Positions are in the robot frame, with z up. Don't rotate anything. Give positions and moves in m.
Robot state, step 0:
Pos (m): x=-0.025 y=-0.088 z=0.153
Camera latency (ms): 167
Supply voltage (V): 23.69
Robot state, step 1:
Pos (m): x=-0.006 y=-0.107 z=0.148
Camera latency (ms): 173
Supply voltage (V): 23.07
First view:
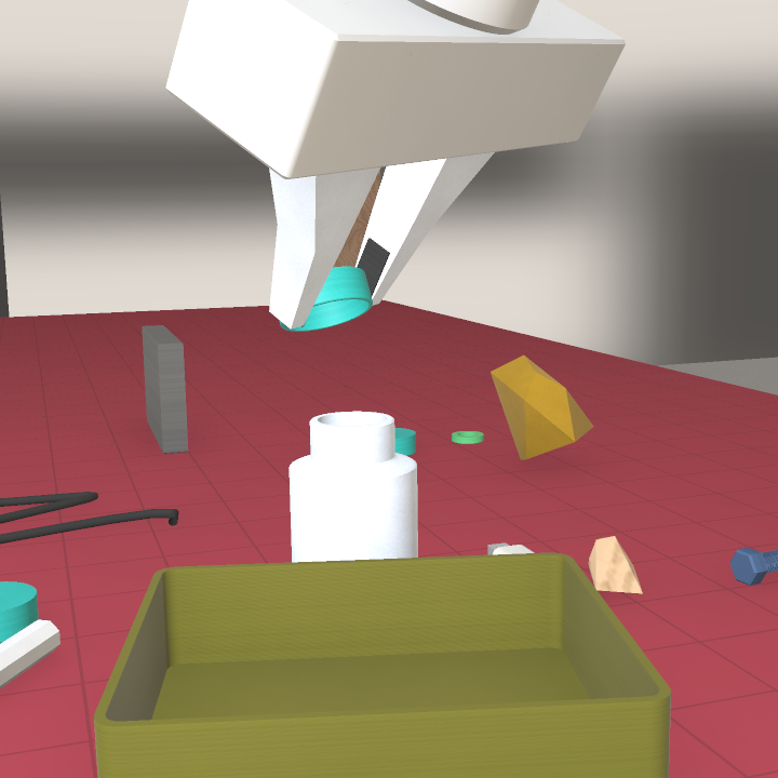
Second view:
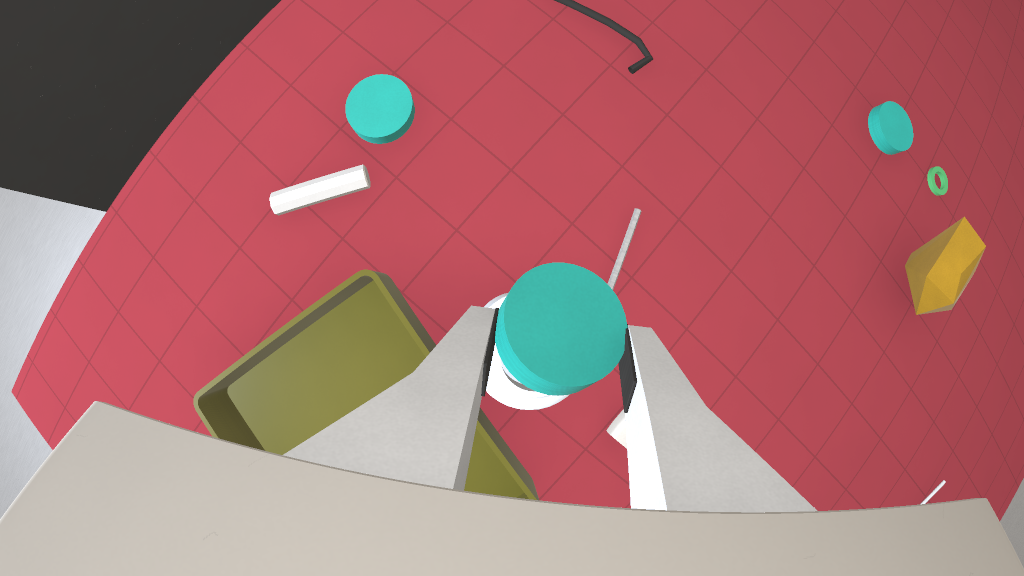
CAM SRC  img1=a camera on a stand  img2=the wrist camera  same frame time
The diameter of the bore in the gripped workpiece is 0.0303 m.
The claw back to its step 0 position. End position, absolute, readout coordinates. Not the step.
x=-0.025 y=-0.088 z=0.153

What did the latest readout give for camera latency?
173 ms

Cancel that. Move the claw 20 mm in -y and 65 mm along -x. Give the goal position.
x=-0.071 y=-0.127 z=0.148
